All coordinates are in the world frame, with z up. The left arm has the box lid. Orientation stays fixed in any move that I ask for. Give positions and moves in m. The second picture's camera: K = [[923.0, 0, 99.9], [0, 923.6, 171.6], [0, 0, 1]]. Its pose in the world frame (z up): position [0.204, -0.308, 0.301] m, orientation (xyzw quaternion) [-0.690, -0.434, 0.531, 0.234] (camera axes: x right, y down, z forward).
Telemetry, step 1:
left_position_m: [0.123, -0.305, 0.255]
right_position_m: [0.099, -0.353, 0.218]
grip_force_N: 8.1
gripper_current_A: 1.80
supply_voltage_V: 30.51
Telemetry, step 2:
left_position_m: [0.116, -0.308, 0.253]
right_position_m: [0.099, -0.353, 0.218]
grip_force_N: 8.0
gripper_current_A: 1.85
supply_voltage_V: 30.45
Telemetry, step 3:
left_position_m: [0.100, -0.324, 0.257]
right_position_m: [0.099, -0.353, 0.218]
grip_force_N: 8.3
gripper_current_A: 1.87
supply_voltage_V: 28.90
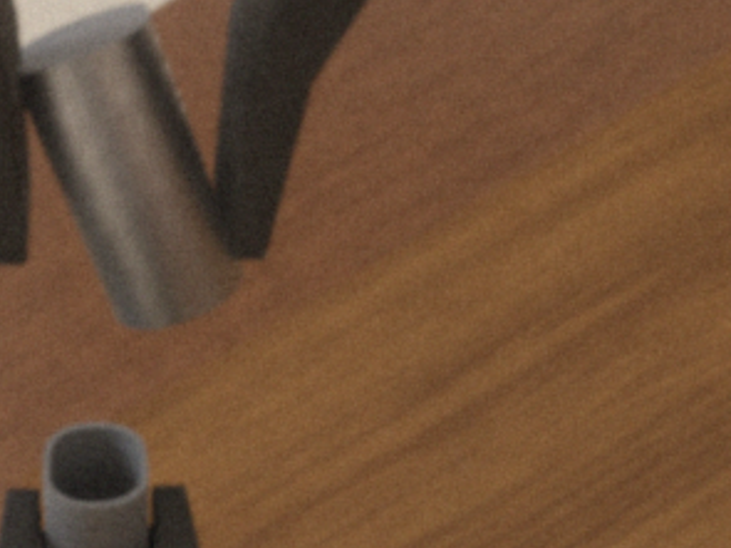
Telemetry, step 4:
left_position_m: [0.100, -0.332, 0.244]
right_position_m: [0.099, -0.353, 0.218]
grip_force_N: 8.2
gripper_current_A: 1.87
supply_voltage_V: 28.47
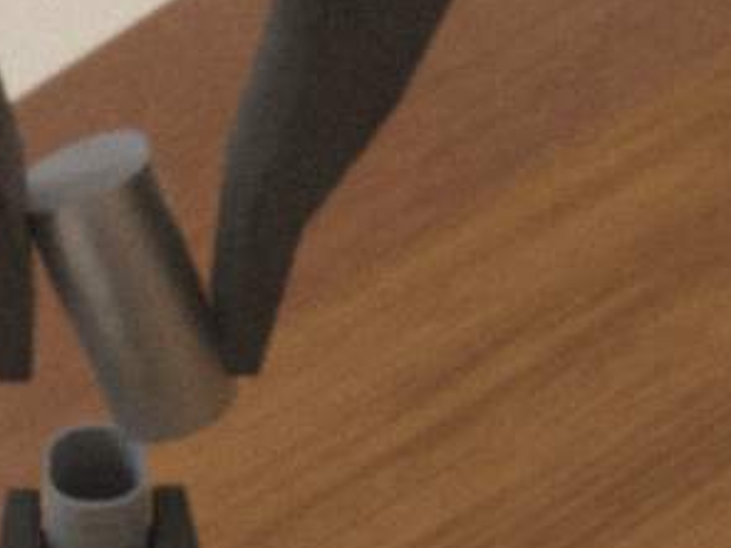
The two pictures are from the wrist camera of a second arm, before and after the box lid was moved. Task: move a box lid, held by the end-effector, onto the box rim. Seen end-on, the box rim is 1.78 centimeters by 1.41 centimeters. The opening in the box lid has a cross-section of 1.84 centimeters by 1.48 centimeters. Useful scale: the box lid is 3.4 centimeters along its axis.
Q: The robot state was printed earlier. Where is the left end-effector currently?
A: [0.100, -0.332, 0.244]
